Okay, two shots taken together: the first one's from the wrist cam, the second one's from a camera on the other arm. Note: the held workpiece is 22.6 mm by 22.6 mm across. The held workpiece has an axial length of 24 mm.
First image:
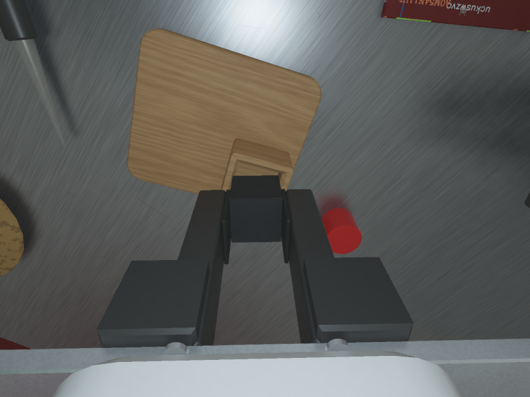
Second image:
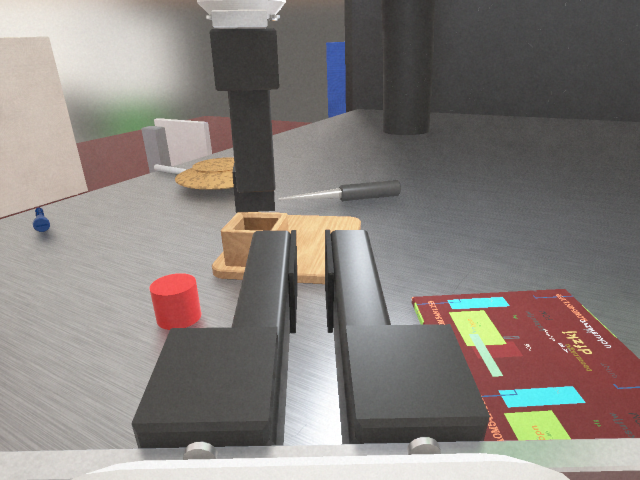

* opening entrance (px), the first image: [255, 188]
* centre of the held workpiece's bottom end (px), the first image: [255, 196]
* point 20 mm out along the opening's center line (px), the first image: [254, 207]
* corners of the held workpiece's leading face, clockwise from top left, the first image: [232, 175], [278, 175], [277, 215], [234, 215]
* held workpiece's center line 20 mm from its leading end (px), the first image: [256, 216]
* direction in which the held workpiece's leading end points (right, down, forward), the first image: [-0.03, -0.47, 0.88]
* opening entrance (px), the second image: [255, 221]
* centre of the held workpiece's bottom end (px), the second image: [255, 205]
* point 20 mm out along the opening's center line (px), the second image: [252, 190]
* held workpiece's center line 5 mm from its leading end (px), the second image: [255, 197]
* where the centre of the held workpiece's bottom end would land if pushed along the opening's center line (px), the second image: [257, 221]
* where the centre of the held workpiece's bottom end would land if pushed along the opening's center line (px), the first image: [255, 186]
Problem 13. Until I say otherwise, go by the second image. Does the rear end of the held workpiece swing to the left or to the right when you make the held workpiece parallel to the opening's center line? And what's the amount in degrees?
left, 1.6 degrees
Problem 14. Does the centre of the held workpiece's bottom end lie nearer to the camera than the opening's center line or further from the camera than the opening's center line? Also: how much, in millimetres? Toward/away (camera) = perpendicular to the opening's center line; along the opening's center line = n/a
nearer, 0.5 mm
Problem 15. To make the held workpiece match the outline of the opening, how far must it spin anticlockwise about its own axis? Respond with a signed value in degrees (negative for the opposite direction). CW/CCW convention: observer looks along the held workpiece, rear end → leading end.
-16.6
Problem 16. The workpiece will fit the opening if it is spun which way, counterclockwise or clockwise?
clockwise
